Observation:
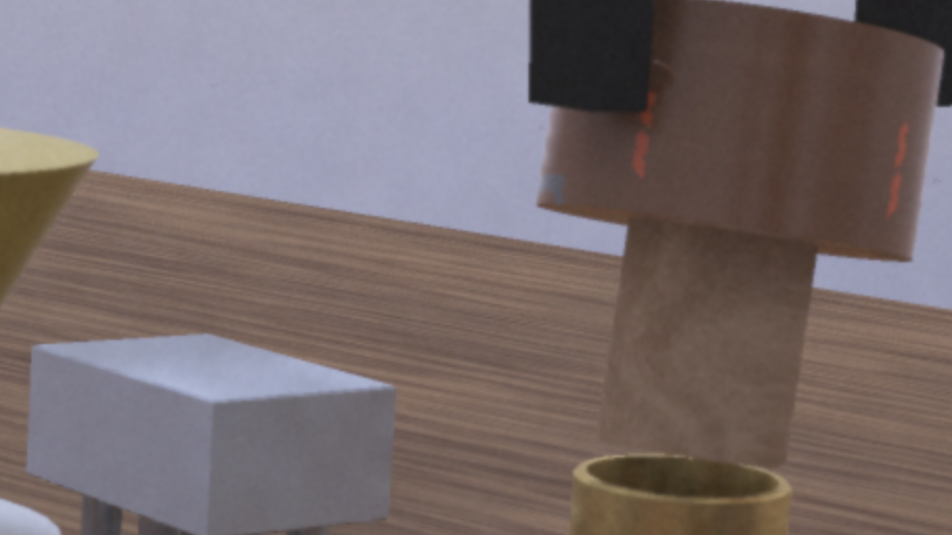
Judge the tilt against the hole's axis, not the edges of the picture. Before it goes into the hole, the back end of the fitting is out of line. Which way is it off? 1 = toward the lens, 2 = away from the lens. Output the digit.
2

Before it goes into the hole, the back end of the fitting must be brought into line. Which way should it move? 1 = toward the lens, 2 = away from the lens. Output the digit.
1

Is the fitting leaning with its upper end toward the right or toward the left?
Its upper end is leaning toward the right.

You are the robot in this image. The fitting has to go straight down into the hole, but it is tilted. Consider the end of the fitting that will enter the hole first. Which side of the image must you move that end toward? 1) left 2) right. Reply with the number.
2

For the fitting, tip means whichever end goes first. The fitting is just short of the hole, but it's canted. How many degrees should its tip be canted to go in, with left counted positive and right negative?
-4.3°

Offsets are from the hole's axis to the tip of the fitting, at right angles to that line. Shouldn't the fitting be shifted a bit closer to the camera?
No
